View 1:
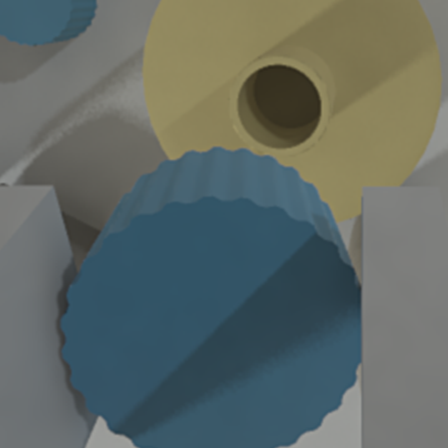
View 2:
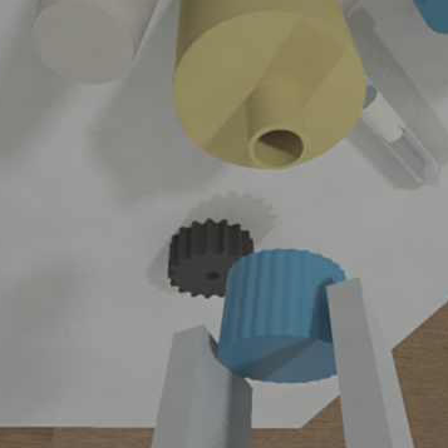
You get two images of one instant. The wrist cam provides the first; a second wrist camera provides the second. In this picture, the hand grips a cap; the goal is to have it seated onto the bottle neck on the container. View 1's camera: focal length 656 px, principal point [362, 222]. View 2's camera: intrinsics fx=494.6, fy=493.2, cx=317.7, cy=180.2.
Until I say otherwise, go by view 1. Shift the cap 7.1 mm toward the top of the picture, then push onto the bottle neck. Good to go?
Not yet. Tilt the cap's rear end 9° to the left, pivoting on its leading end. Then make that move, and guide it straight on.
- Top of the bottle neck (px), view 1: [279, 107]
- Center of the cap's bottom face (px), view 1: [226, 260]
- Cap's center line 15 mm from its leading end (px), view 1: [221, 337]
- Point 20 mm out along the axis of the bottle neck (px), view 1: [260, 134]
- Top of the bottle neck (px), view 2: [278, 148]
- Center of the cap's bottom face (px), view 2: [287, 280]
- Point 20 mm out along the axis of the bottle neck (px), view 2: [286, 206]
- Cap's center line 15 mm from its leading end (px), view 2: [283, 359]
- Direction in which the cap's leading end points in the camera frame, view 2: [0.01, -0.76, 0.65]
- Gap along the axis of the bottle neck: 43.9 mm
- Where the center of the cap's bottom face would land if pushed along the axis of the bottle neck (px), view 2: [268, 129]
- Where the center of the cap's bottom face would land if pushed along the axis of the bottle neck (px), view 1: [280, 152]
